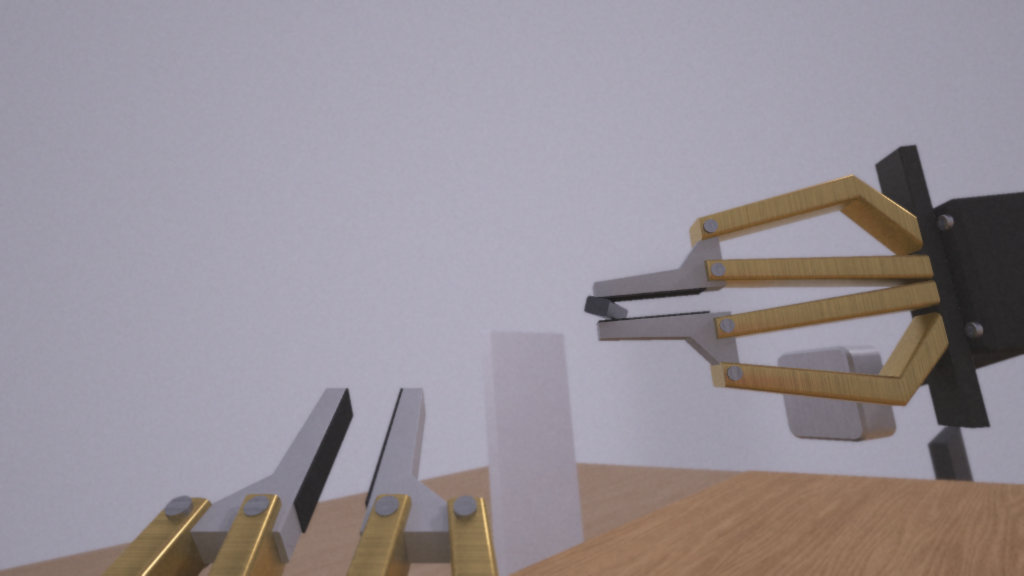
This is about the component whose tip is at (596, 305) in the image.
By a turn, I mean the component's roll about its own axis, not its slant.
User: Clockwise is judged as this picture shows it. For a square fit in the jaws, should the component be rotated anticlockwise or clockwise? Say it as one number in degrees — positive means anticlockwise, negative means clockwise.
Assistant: 20
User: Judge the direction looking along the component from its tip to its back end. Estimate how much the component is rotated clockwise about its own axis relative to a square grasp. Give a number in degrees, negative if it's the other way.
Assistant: 20
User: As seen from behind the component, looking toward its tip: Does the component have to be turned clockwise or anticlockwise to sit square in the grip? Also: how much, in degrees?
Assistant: 20° clockwise
